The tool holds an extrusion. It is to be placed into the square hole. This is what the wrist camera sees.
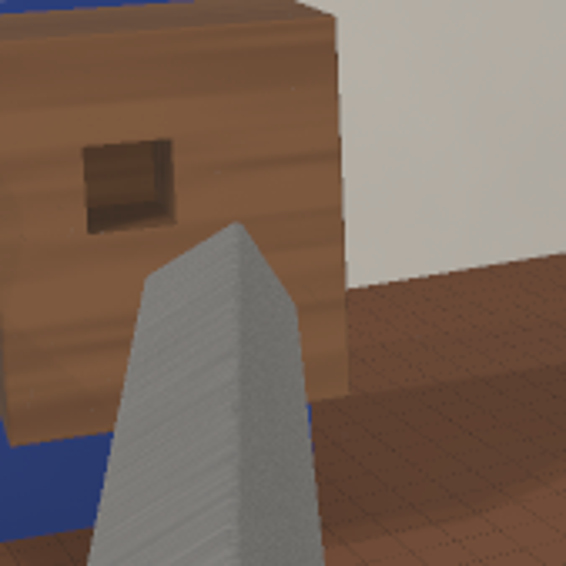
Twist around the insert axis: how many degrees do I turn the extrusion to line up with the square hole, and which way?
29.4°, clockwise

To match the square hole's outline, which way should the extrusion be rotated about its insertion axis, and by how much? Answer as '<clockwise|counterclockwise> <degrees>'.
clockwise 29.4

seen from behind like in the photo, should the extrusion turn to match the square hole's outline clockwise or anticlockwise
clockwise

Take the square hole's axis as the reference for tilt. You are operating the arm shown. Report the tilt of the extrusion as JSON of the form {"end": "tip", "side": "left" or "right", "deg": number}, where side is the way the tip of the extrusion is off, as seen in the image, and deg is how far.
{"end": "tip", "side": "right", "deg": 13.4}
